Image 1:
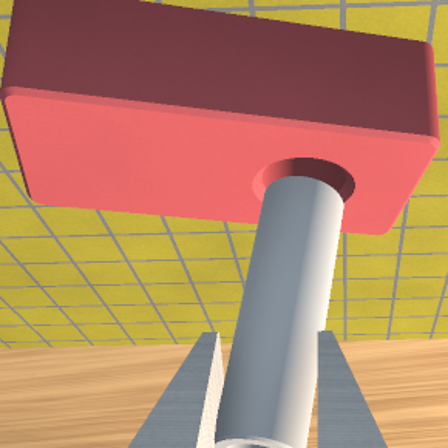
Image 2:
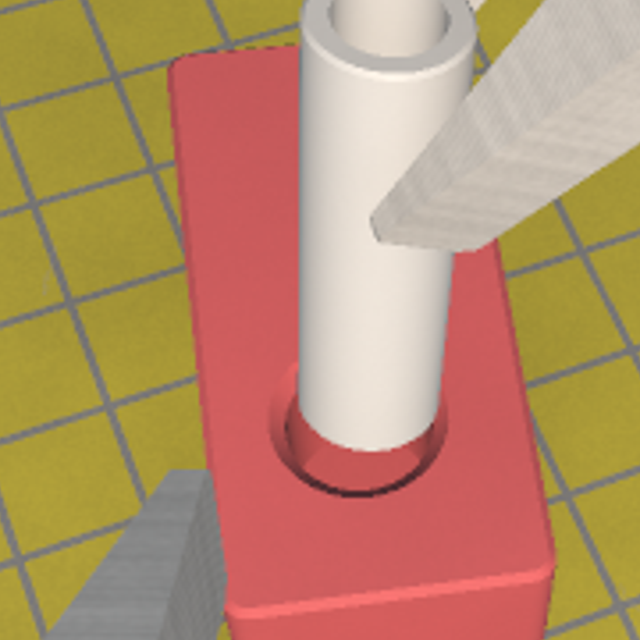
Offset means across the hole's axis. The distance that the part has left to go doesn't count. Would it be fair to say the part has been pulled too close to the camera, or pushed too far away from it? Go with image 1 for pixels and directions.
pulled
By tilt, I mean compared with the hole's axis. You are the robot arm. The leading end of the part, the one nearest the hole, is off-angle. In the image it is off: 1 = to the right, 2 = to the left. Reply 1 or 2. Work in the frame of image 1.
1
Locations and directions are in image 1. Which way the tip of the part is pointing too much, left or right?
It points too much to the right.
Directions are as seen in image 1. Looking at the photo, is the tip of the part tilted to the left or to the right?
To the right.
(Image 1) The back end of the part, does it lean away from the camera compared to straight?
No
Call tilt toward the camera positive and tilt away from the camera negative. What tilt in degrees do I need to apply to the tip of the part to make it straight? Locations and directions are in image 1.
+7°
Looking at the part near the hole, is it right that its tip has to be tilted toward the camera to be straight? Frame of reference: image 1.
Yes
